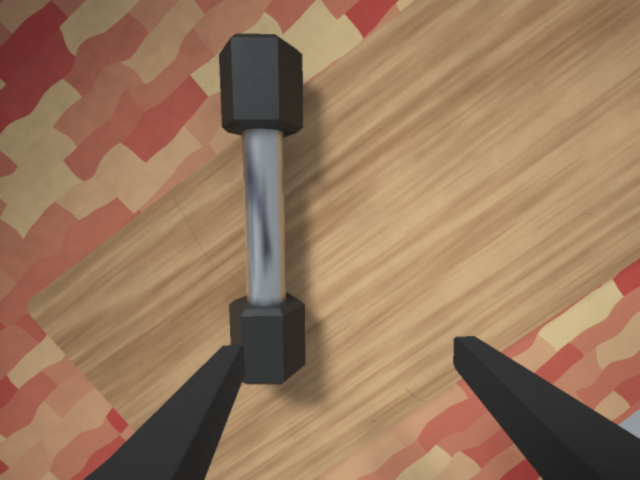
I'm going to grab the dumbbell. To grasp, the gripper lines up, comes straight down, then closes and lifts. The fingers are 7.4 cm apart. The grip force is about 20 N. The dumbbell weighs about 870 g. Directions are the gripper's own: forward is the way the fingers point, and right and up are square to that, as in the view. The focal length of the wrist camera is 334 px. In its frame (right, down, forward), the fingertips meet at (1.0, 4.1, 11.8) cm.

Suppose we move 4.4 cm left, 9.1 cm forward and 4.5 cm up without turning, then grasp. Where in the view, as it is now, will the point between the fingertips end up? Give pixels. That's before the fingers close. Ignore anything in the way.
(259, 216)

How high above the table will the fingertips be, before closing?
1.8 cm

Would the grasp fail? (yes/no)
no

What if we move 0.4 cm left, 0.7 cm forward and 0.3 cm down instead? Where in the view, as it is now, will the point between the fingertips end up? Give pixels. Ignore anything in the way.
(337, 353)

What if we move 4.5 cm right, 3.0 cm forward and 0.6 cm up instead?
(443, 305)

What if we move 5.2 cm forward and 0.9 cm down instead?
(339, 323)

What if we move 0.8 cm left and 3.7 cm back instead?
(332, 427)

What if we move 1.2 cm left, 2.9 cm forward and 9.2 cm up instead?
(307, 105)
